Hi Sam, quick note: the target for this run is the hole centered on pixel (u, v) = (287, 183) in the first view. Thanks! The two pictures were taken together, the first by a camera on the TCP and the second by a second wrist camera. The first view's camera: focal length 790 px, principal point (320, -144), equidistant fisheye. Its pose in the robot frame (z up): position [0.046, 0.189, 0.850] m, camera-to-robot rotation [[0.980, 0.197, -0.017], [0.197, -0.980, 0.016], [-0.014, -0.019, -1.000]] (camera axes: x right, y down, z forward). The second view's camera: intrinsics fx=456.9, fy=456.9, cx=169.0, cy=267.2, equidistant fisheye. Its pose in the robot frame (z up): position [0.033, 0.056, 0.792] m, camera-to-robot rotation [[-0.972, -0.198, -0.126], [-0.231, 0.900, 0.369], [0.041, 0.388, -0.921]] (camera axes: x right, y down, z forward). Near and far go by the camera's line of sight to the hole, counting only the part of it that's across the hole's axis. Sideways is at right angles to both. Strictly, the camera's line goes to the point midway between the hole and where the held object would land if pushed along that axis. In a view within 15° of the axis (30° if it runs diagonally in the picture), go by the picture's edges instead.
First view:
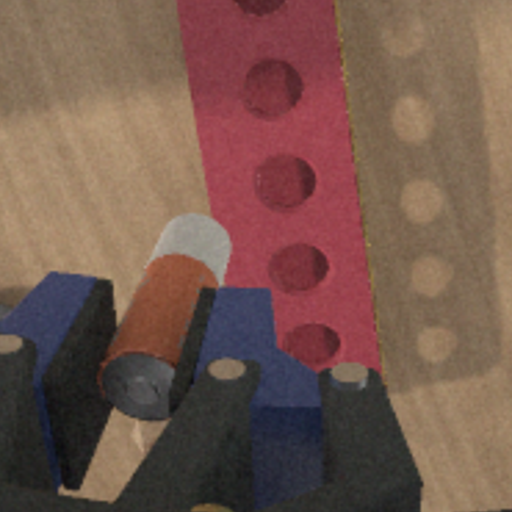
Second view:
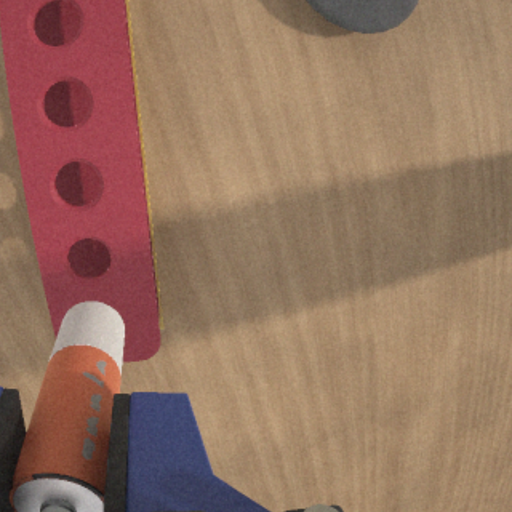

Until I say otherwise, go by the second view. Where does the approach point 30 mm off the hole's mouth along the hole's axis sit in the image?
(61, 206)
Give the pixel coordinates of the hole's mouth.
(76, 185)
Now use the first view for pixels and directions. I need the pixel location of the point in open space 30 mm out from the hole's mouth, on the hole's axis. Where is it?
(280, 226)
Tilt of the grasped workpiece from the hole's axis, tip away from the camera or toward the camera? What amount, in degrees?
0°
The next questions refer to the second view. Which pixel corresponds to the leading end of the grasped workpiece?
(93, 328)
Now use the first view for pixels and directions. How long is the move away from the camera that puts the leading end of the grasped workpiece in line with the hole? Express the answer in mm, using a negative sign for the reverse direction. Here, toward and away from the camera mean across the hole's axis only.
12
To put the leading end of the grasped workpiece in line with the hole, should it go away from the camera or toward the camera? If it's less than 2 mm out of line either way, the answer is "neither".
away
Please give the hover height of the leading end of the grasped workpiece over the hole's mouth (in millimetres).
73 mm
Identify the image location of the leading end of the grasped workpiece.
(196, 243)
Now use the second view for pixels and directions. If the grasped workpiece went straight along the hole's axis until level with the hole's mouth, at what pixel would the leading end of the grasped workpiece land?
(115, 228)
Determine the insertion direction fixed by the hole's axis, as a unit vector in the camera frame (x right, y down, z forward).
[-0.04, -0.39, 0.92]
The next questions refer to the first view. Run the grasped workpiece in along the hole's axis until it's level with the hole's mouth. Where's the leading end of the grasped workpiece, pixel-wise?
(237, 131)
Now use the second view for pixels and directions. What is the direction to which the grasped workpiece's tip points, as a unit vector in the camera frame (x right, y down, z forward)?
[-0.04, -0.38, 0.92]
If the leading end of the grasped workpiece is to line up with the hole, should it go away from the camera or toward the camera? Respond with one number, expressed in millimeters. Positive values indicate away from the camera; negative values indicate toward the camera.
-9
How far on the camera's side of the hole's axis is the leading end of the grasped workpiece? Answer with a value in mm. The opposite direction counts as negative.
-9
